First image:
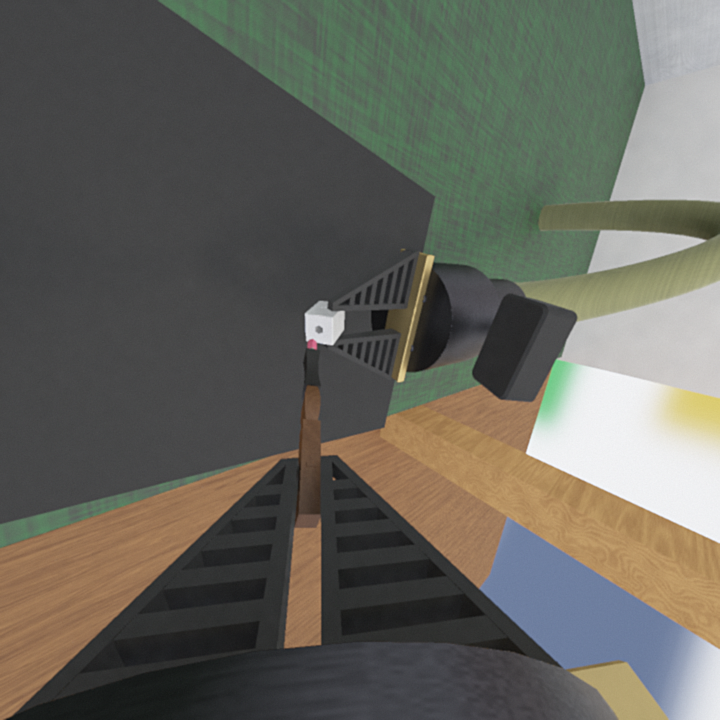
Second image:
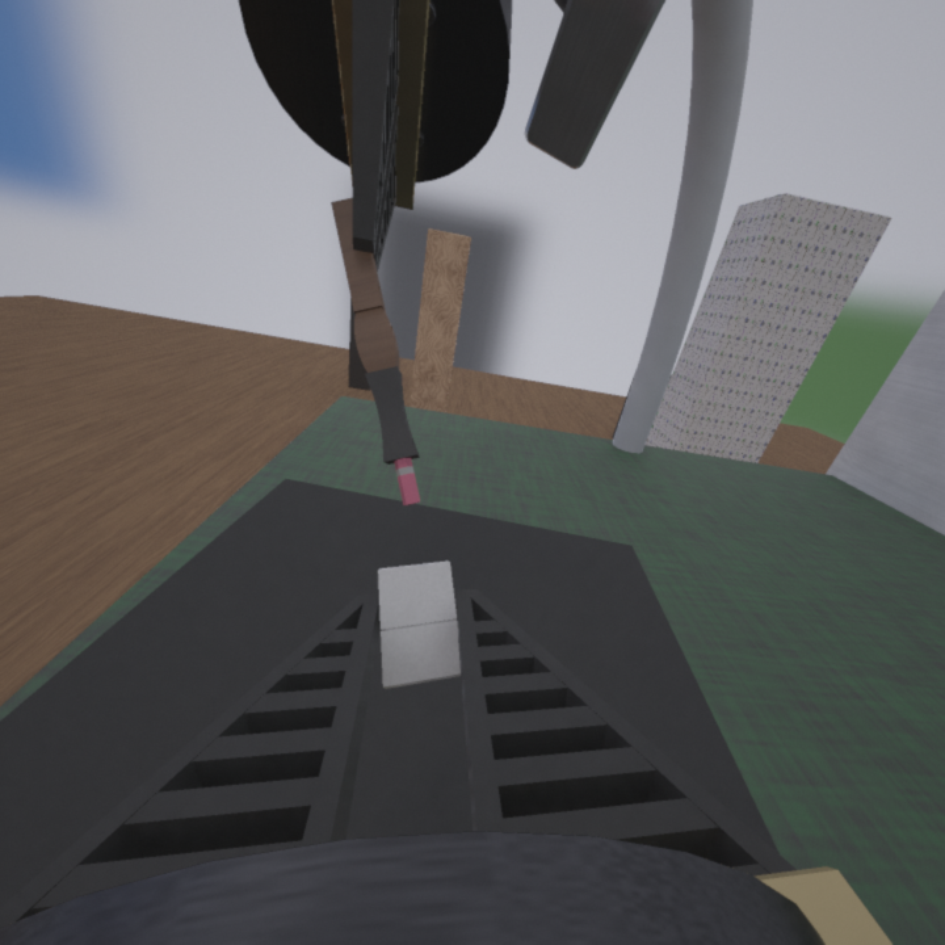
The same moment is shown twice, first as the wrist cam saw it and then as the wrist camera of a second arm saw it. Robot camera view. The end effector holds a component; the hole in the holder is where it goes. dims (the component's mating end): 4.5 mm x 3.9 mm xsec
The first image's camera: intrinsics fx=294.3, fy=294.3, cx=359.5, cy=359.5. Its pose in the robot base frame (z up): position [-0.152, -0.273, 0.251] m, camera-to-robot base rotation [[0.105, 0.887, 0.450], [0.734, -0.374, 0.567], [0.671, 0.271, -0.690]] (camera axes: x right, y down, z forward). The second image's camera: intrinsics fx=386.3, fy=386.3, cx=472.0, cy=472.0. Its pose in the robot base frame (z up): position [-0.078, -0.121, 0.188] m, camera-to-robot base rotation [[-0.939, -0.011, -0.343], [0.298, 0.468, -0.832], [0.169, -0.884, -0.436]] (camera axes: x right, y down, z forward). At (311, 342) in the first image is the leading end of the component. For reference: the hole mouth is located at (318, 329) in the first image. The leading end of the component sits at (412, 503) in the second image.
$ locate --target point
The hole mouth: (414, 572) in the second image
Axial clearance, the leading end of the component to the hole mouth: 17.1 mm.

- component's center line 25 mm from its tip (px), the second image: (392, 411)

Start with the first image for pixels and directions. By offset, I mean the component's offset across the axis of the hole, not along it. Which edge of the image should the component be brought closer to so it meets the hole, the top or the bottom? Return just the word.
bottom

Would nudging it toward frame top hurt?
Yes
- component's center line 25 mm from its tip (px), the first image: (311, 375)

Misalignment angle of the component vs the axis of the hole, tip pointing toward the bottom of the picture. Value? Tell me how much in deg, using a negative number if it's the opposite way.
-9.2

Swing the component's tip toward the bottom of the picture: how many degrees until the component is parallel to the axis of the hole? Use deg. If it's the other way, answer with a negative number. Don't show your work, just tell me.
9.2

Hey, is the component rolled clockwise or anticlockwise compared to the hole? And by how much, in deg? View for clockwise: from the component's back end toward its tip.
Hard to tell from this view: probably between 20.0° clockwise and 10.0° anticlockwise. I'd look again from closer, or from another side.
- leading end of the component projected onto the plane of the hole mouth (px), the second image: (417, 569)

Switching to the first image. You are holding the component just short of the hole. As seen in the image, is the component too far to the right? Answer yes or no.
Yes

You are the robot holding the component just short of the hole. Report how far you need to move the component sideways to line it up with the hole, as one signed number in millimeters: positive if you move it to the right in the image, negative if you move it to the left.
-2.6 mm
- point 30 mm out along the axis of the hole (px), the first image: (296, 354)
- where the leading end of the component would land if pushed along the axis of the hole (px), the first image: (323, 329)
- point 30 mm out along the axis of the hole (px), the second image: (405, 465)

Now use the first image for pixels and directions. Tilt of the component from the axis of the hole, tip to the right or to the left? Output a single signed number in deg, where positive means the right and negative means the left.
-19.0

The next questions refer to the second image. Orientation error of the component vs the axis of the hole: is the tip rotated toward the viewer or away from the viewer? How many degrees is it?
away, 20.1°

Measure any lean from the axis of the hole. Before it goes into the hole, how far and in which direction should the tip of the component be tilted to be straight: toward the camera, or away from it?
20.1° toward the camera
